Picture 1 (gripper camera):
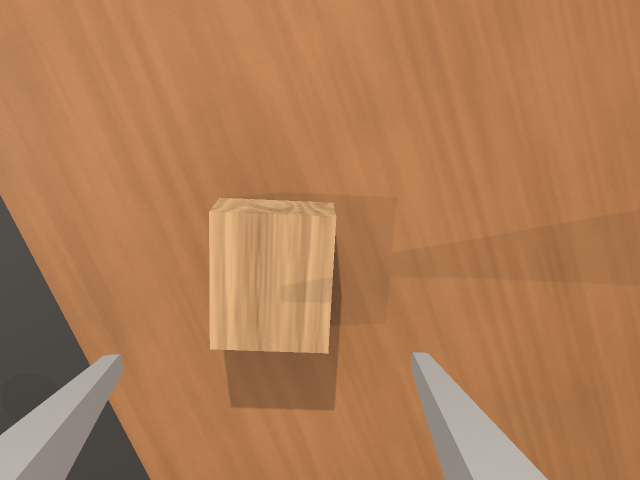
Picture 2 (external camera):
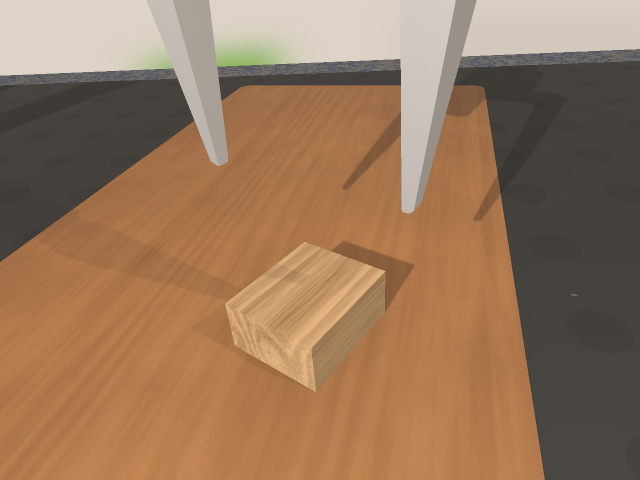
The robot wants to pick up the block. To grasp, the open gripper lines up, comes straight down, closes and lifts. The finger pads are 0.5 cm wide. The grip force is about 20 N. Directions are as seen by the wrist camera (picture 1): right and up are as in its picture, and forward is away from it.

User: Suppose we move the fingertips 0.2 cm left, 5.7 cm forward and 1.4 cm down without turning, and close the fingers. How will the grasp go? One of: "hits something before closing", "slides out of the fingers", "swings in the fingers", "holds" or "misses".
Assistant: misses
